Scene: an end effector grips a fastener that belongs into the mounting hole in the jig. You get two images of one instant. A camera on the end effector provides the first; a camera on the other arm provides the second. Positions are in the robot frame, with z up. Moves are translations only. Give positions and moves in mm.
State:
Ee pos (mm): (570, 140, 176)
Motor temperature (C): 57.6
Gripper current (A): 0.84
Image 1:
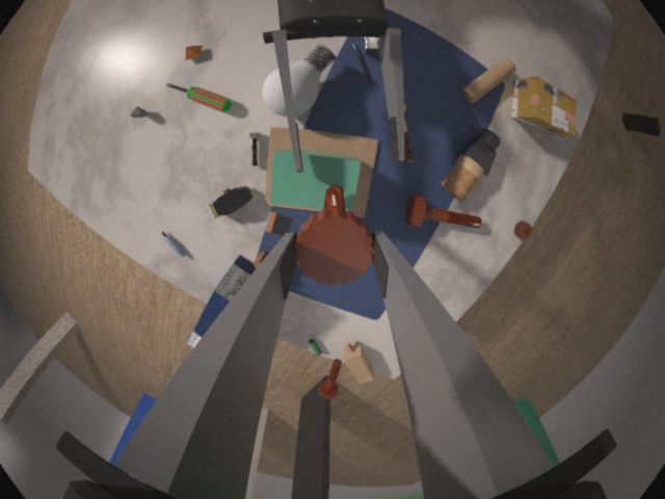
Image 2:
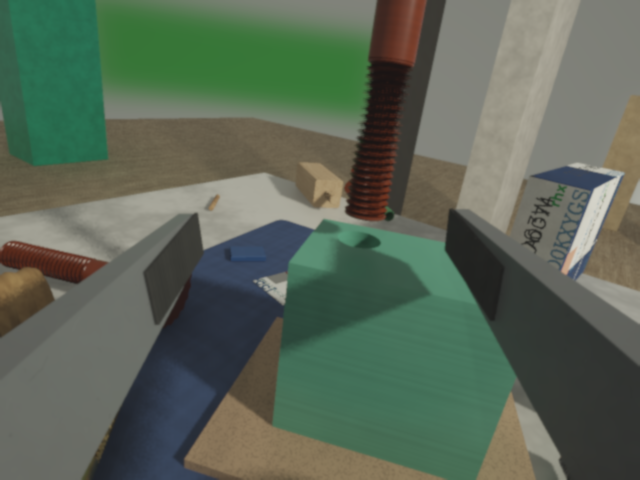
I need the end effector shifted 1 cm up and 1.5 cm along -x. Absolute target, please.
(555, 140, 186)
